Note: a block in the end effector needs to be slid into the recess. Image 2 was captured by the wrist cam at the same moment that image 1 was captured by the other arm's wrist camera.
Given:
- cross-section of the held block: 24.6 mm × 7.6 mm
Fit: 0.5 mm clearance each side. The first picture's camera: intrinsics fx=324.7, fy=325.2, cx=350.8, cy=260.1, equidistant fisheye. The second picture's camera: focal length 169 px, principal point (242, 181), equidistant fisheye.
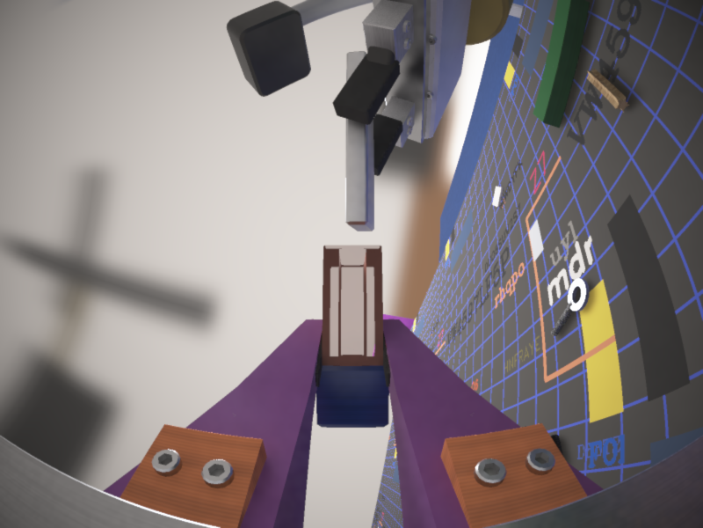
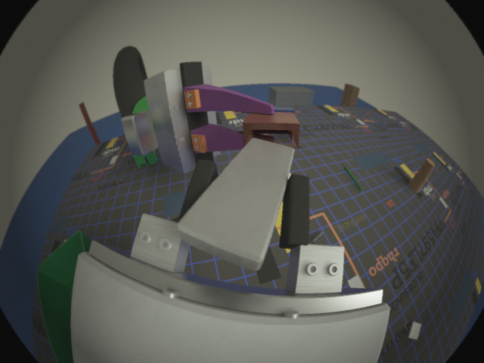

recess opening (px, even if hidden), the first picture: (352, 257)
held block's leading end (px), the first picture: (361, 228)
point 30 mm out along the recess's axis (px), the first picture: (352, 179)
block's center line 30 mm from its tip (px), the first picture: (361, 149)
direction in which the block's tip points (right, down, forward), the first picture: [0.00, 1.00, -0.01]
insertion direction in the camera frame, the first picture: [0.00, 0.98, -0.21]
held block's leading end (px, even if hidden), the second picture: (272, 148)
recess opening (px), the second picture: (271, 136)
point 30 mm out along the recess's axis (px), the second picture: (271, 158)
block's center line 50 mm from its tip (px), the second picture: (239, 208)
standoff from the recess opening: 11 mm
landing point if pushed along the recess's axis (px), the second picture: (272, 141)
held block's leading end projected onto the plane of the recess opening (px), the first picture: (361, 258)
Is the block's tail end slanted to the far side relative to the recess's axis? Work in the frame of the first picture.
no
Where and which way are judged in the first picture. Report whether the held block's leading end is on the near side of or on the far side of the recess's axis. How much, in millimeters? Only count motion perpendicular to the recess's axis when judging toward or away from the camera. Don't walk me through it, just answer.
far side, 1 mm
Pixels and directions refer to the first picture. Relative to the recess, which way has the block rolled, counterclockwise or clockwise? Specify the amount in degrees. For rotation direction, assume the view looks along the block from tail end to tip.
clockwise, 9°
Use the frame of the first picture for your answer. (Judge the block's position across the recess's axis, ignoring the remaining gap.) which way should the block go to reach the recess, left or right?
left
